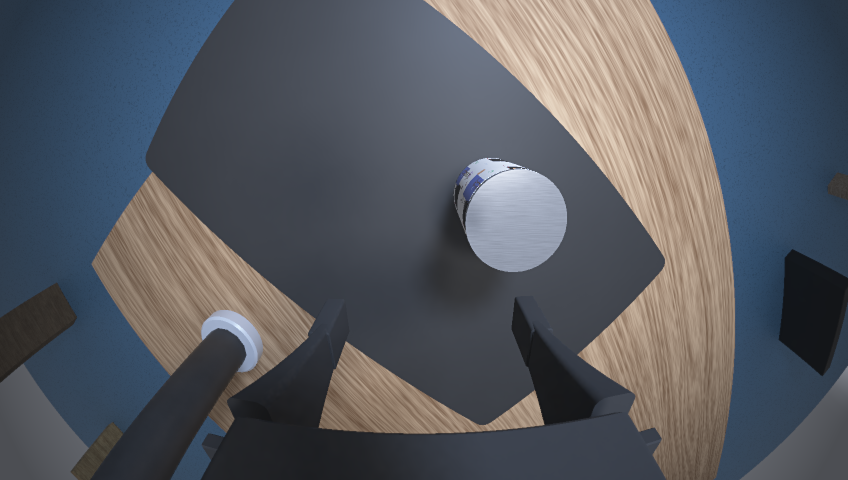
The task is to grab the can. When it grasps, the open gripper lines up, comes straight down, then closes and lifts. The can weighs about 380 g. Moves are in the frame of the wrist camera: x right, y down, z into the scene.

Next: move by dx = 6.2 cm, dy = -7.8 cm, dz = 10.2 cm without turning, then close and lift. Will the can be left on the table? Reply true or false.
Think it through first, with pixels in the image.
Open fingertips: [456, 186] and [552, 187]
Their height above the table: 7.1 cm
Way in: clear.
The fingers overlap it by 3.9 cm from their tips.
Width at the pads: 6.9 cm
Once gripped, the pads press on it about 15° from head-on.
Weight: about 380 g
Center of mass: [501, 205], 1.9 cm horizontally from the middle of where it's gripped
The pads can hold that.
Answer: false

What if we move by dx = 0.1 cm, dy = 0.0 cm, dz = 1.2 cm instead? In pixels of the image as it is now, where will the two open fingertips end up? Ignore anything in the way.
[354, 311] and [509, 308]

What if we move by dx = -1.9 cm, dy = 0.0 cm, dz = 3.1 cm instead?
[327, 302] and [464, 302]

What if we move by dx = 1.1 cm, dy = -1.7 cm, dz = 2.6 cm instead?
[377, 275] and [520, 272]

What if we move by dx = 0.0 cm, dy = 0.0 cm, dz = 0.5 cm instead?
[349, 313] and [510, 311]

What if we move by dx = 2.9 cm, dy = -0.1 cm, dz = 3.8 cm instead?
[410, 300] and [541, 296]

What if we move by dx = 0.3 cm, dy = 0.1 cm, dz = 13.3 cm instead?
[385, 283] and [476, 281]

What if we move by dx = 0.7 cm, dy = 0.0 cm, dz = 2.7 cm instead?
[371, 305] and [512, 302]

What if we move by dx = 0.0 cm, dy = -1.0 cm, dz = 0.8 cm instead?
[350, 292] and [509, 290]
